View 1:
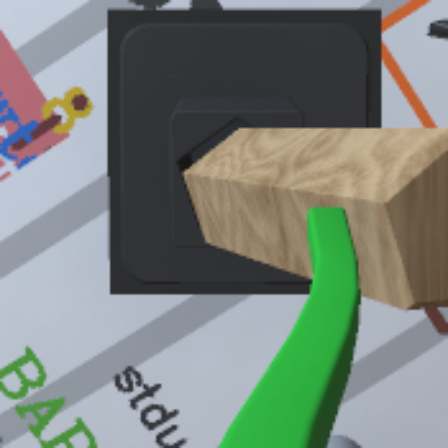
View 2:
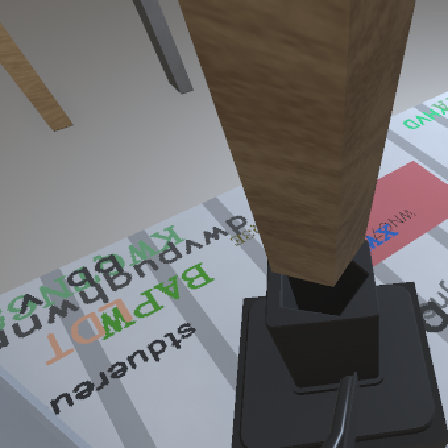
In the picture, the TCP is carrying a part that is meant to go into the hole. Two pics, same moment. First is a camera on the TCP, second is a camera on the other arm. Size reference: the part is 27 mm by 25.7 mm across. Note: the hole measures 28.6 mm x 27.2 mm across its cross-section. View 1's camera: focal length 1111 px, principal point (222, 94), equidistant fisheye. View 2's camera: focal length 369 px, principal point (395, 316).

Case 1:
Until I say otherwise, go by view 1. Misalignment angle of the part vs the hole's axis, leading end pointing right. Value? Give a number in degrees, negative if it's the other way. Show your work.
Leading end at (238, 190)
50 mm back along its center line: (321, 204)
If it were straight, that would be at (242, 233)
The difference has a component of 79.2 px right
At about 5.39 px/mm, that's 79.2 / 5.39 = 14.7 mm
Its rear end leans asin(14.7 / 50) = 17° that way, so its leading end points left
Answer: -17
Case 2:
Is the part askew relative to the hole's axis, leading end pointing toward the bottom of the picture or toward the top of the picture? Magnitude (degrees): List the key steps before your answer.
Leading end at (238, 190)
50 mm back along its center line: (321, 204)
If it were straight, that would be at (242, 233)
The difference has a component of 26.5 px toward the top of the picture
At about 5.29 px/mm, that's 26.5 / 5.29 = 5.0 mm
Its rear end leans asin(5.0 / 50) = 6° that way, so its leading end points toward the bottom of the picture
Answer: down, 6 degrees
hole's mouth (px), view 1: (237, 180)
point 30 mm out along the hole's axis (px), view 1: (239, 201)
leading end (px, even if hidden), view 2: (314, 244)
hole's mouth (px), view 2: (321, 279)
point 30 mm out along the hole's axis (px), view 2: (305, 205)
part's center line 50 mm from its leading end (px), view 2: (305, 97)
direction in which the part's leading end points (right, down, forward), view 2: [-0.18, 0.28, 0.94]
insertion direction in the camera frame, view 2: [-0.04, 0.54, 0.84]
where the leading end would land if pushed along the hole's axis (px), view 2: (321, 279)
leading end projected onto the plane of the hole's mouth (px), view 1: (237, 180)
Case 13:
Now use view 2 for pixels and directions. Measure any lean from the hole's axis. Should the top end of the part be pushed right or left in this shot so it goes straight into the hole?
Left.
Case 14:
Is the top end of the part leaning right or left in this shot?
Right.
